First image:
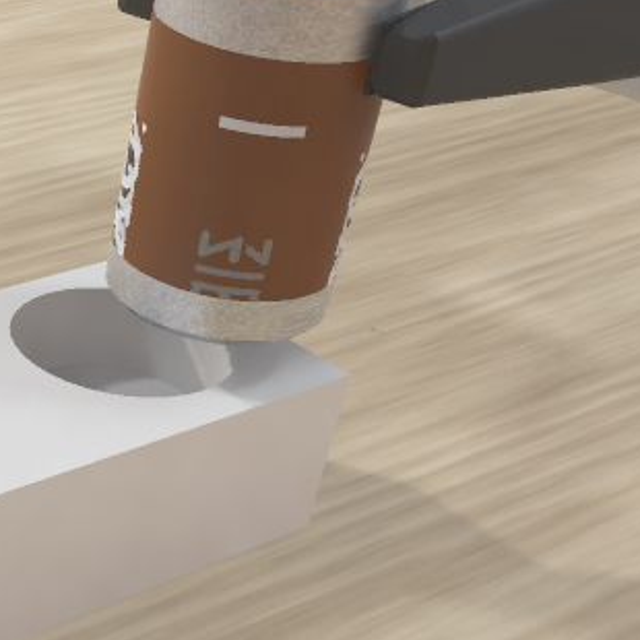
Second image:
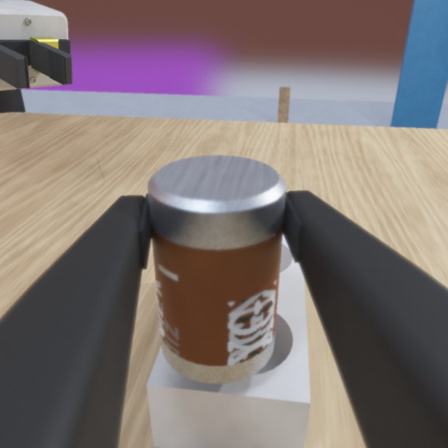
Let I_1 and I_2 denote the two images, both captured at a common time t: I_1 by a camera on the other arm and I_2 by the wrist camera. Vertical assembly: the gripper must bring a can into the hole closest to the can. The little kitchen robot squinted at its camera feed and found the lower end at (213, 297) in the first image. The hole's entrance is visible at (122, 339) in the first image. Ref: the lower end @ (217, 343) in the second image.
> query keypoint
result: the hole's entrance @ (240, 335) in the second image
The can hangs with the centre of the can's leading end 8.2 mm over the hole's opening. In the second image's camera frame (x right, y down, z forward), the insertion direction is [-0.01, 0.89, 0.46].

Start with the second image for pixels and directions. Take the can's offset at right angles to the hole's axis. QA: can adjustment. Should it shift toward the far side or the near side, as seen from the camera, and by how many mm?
Far side, 13.1 mm
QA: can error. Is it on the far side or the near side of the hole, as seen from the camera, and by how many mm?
Near side, 13.1 mm
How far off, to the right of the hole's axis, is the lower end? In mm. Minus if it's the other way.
-8.1
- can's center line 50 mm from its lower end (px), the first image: (274, 20)
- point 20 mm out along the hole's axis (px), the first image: (142, 237)
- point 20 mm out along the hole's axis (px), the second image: (241, 293)
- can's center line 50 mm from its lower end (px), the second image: (217, 215)
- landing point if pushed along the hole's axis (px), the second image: (218, 360)
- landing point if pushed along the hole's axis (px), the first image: (204, 338)
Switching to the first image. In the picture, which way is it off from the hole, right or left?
right
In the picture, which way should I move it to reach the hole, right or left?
left
